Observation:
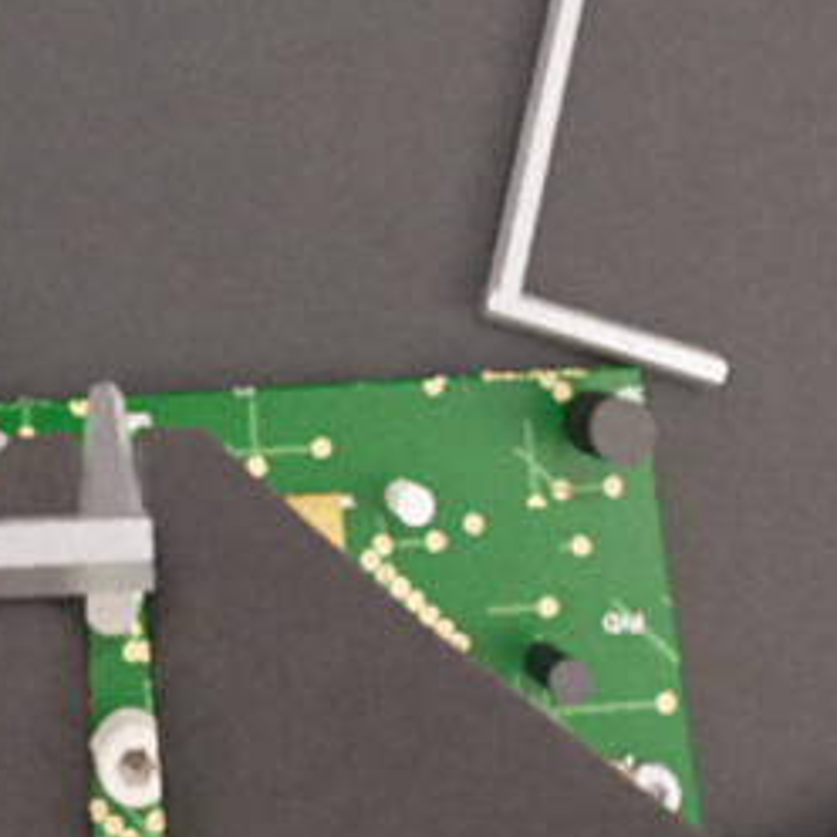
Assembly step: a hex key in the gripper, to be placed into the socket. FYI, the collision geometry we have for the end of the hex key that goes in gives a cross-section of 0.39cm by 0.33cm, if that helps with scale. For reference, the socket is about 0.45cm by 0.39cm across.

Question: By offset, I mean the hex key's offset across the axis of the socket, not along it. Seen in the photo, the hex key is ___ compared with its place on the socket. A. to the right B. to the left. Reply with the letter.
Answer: B
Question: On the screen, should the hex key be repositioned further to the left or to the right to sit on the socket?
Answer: It should be repositioned further to the right.
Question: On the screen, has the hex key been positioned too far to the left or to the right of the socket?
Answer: It has been positioned too far to the left.
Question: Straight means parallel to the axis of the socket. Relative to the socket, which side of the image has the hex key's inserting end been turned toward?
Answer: Right
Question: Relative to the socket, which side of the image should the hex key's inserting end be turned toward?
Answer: Left
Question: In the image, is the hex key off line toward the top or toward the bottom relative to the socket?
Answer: Toward the top
